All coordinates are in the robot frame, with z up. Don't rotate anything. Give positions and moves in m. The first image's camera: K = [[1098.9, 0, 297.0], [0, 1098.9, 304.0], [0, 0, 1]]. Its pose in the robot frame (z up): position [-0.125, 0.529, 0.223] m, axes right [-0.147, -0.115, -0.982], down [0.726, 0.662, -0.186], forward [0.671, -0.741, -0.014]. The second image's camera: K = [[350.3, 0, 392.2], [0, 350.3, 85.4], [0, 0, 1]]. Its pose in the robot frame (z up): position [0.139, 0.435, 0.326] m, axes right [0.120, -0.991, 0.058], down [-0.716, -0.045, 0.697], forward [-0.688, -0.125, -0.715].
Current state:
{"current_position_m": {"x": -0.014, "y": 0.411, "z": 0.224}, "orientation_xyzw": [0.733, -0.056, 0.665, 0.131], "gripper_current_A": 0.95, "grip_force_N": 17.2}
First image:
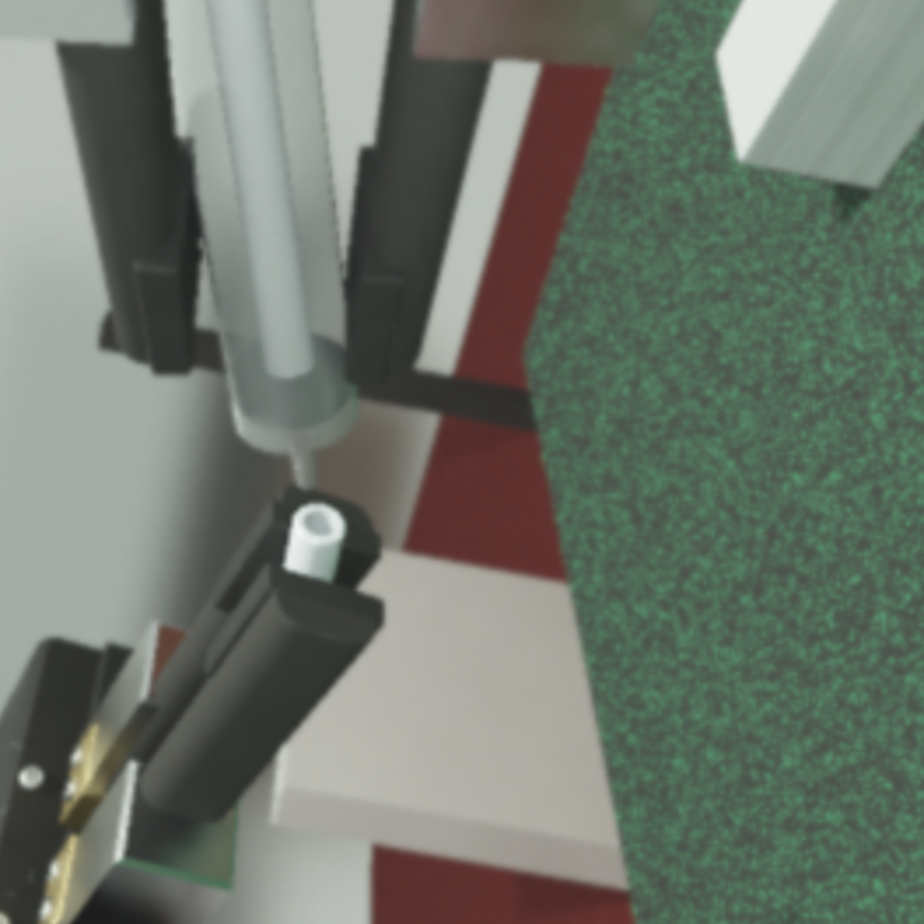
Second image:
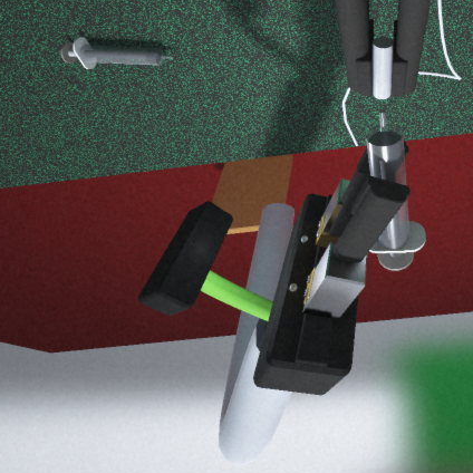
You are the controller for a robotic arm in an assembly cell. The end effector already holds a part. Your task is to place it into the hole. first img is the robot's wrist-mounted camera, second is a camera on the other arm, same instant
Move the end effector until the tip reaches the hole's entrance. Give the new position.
{"x": -0.005, "y": 0.412, "z": 0.220}
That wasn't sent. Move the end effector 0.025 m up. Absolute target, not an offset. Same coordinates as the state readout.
{"x": -0.014, "y": 0.411, "z": 0.249}
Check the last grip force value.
17.2 N
